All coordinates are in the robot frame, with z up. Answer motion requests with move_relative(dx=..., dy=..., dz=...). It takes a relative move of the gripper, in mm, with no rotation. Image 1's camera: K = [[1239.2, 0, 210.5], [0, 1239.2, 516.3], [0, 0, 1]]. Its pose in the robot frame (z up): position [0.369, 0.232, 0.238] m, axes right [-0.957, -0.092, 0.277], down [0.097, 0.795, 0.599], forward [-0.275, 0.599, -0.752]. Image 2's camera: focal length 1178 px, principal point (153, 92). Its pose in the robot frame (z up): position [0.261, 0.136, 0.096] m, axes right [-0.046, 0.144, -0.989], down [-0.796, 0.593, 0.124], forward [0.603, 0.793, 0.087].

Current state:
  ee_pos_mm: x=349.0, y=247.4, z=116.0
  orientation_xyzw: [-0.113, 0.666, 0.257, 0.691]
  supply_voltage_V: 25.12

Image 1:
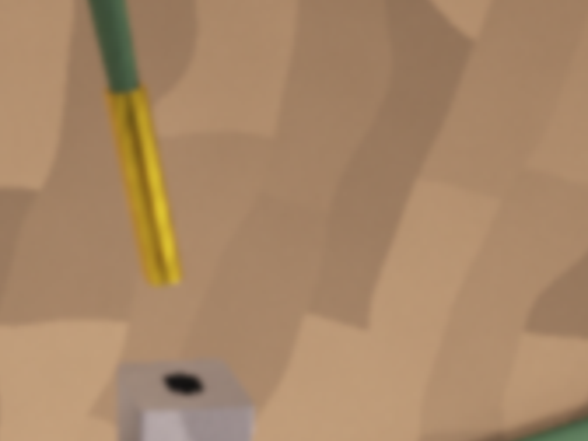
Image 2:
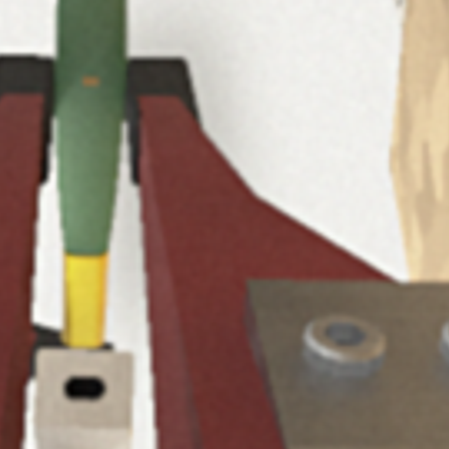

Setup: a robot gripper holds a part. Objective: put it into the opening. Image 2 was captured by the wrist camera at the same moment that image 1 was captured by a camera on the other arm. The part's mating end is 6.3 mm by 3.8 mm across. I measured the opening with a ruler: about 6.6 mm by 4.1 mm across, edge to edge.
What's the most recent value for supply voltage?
25.12 V
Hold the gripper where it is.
move_relative(dx=0.0, dy=0.0, dz=0.0)
